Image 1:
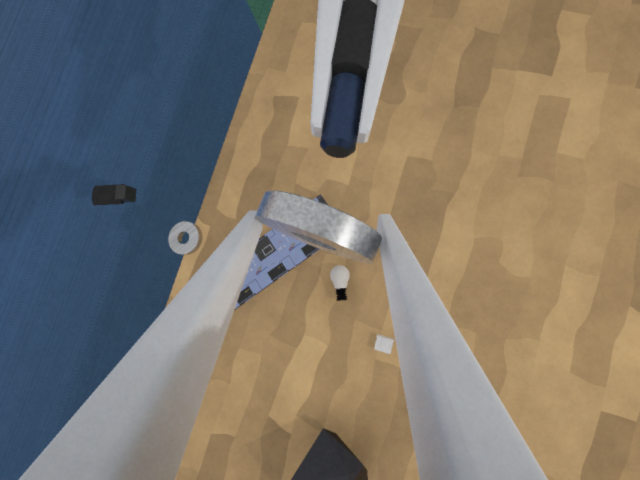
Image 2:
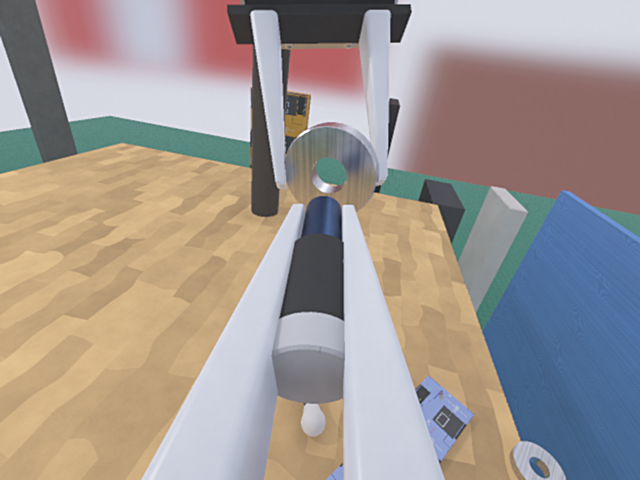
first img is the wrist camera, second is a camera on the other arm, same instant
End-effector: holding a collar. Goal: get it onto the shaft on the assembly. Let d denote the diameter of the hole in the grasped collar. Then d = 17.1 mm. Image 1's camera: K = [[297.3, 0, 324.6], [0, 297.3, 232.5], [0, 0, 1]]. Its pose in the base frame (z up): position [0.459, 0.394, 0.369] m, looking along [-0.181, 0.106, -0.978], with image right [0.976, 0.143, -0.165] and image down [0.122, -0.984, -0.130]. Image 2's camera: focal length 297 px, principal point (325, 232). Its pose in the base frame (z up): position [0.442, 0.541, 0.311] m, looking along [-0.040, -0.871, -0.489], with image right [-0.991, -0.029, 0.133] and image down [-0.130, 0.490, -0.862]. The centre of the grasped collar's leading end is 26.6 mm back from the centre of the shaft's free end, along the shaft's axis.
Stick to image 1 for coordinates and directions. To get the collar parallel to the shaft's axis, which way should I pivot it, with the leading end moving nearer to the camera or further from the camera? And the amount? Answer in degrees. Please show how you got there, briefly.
If it were straight, the collar would be seen about 76° from end-on
It's seen about 80° from end-on
Its rear end leans 80 - 76 = 4° further from the camera, so its leading end points nearer to the camera
Answer: Further, 4 deg
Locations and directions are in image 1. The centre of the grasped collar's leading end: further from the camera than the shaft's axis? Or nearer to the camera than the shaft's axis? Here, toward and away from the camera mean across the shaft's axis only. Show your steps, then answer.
Image 1: leading end at (323, 217), shaft at (336, 152)
Image 2: leading end at (328, 175), shaft at (324, 209)
Let g be the gap along the axis, d the offset away from image 1's camera, and s the offset to the right in image 1
s ≈ -1.1 mm
In image 1 it looks 22.8 mm out along the axis: 0.89 g + 0.45 d = 22.8
In image 2 it looks 15.3 mm out along the axis: 0.5 g - 0.86 d - 0.12 s = 15.3
Solving: g = 26.7 mm, d = -2.1 mm
Answer: Nearer
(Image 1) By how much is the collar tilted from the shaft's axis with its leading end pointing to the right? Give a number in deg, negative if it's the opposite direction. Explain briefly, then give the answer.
Leading end at (323, 217)
10 mm back along its center line: (312, 244)
If it were straight, that would be at (318, 245)
The difference has a component of 5.9 px to the left
At about 2.88 px/mm, that's 5.9 / 2.88 = 2.0 mm
Its rear end leans asin(2.0 / 10) = 12° that way, so its leading end points to the right
Answer: 12
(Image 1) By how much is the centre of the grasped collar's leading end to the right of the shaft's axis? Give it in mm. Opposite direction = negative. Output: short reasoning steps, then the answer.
Leading end at (323, 217), shaft at (336, 152)
Gap along the axis ≈ 26.6 mm
Pushed straight on, it lands at (334, 148)
Its miss has a component of 2.8 px to the left
Scale that way ≈ 2.68 px/mm
Offset = 2.8 / 2.68 = 1.0 mm
Answer: -1.0
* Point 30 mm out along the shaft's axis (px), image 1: (324, 228)
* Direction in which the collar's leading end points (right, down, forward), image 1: [0.36, -0.92, 0.13]
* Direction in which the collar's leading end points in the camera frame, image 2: [-0.25, 0.51, -0.82]
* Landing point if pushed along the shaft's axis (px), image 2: (326, 204)
